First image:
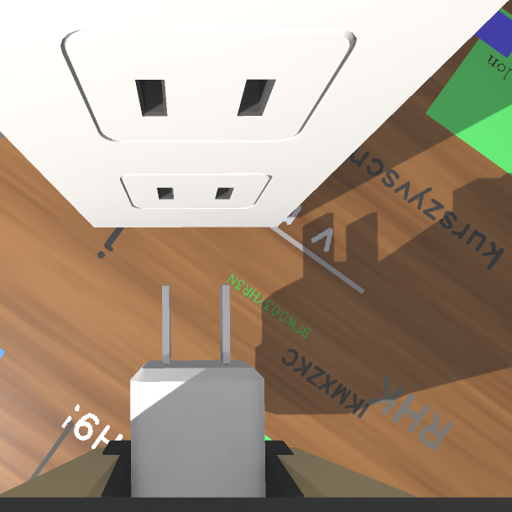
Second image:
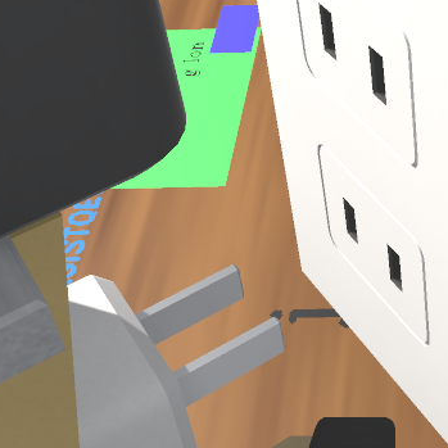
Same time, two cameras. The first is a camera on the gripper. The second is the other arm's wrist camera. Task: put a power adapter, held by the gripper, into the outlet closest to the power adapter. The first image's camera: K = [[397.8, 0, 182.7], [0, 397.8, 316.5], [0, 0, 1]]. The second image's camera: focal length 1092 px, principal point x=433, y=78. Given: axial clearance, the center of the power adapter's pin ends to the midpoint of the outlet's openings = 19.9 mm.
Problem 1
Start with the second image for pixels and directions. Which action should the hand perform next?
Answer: It's lined up and straight, so slide it straight in.
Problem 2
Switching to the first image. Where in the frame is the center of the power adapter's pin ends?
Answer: x=195, y=285
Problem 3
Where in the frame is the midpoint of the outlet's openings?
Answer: x=194, y=193
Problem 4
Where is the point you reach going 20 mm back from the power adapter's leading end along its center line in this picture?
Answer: x=196, y=376
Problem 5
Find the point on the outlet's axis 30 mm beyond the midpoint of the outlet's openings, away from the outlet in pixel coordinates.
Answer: x=195, y=331
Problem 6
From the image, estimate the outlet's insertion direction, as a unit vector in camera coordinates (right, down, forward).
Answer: [0.00, -1.00, 0.00]
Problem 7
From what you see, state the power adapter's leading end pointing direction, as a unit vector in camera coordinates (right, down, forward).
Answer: [-0.01, -1.00, 0.01]
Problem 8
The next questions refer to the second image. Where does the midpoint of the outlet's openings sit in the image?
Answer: x=372, y=243
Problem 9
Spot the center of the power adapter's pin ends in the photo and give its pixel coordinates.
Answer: x=260, y=305
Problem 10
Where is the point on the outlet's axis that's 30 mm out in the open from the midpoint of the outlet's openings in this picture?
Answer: x=198, y=337
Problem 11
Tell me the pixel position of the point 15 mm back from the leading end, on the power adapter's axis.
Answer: x=167, y=355
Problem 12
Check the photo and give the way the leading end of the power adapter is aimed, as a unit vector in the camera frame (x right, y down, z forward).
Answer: [0.81, -0.38, 0.45]
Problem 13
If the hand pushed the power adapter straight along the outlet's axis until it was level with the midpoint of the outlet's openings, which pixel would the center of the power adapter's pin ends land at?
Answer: x=372, y=245
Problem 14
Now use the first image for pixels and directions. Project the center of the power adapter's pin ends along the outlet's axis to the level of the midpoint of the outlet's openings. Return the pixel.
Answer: x=194, y=194
